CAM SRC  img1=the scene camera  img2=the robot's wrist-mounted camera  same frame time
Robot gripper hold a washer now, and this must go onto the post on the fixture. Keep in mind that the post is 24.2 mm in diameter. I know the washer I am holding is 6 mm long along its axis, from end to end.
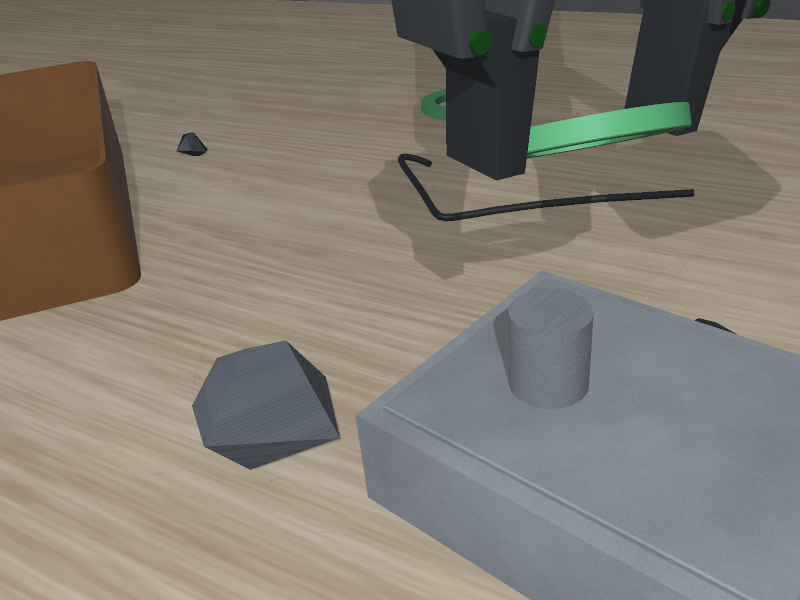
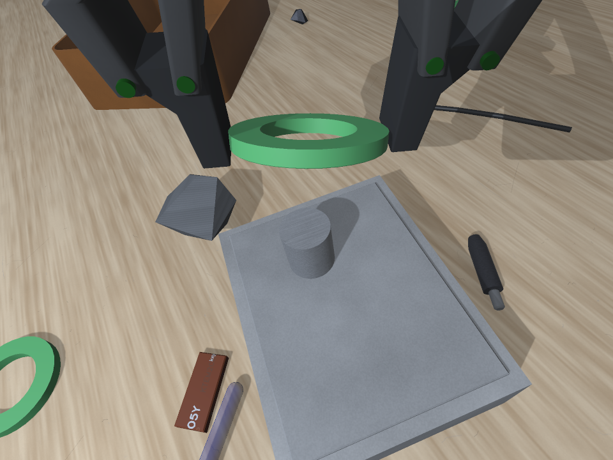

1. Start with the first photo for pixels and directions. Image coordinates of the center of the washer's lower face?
(580, 146)
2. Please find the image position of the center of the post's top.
(550, 310)
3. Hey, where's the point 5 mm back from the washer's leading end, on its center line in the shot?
(577, 127)
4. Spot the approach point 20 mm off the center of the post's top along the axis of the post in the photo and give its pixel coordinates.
(552, 250)
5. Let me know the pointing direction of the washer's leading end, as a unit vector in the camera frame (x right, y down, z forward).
[0.17, 0.98, 0.12]
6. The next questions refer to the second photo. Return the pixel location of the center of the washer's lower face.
(308, 144)
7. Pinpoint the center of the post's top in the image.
(304, 227)
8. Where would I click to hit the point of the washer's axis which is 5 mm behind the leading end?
(308, 129)
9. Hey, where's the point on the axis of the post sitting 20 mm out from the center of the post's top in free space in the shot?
(297, 199)
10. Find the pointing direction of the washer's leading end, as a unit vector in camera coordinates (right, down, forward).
[0.00, 0.88, 0.48]
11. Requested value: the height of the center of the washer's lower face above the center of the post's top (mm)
48.0 mm
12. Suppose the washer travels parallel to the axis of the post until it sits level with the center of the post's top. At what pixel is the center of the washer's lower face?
(322, 226)
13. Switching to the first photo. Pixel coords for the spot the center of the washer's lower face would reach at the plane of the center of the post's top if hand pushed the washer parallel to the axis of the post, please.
(573, 301)
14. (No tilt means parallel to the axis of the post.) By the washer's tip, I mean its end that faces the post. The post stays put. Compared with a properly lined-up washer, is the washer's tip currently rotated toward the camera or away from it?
The tip is rotated 24° toward the camera.
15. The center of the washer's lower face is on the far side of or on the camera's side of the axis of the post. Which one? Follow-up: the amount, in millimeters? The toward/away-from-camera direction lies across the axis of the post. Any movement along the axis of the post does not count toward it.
Far side, 5.3 mm
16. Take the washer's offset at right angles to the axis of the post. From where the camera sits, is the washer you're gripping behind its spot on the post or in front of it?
Behind
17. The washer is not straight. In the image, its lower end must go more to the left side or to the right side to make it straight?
left
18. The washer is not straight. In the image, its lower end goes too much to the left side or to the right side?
right
